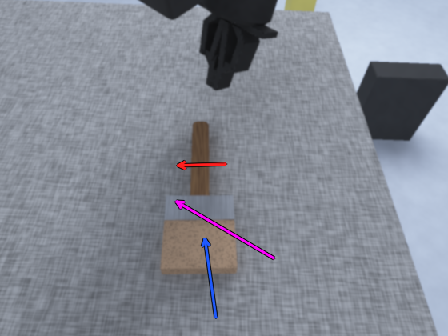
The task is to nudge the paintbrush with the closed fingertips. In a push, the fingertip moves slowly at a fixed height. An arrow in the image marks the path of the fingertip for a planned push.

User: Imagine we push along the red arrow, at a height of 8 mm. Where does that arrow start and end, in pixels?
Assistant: From [225, 164] to [178, 165]

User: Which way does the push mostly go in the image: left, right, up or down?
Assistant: left

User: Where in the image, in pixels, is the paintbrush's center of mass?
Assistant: [199, 205]

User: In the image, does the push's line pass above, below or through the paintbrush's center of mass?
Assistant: Above it

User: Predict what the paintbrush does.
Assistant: It slides, and turns counterclockwise by about 30° (seen from above).
